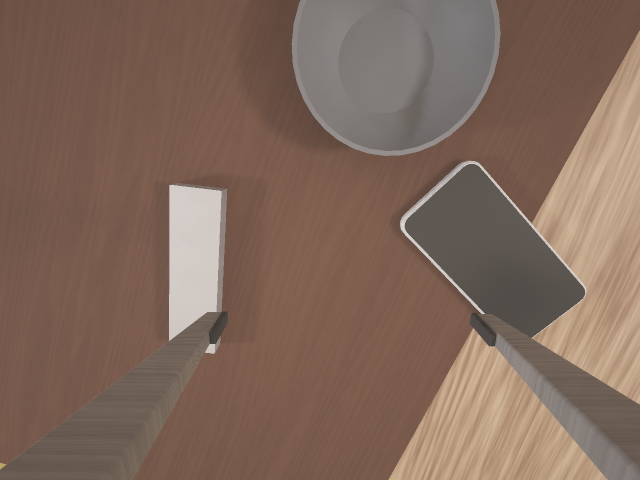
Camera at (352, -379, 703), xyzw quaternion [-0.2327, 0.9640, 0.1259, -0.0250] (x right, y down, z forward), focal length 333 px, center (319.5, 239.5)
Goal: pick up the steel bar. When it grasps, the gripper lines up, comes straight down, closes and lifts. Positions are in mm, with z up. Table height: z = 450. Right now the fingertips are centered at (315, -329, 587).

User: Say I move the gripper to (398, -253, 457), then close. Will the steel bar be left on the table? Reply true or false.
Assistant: false

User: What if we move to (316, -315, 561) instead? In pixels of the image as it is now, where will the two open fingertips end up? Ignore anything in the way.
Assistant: (229, 313) and (428, 315)

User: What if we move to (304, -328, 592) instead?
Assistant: (248, 338) and (497, 340)

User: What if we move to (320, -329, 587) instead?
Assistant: (215, 310) and (458, 312)

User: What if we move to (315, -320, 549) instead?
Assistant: (241, 295) and (427, 296)
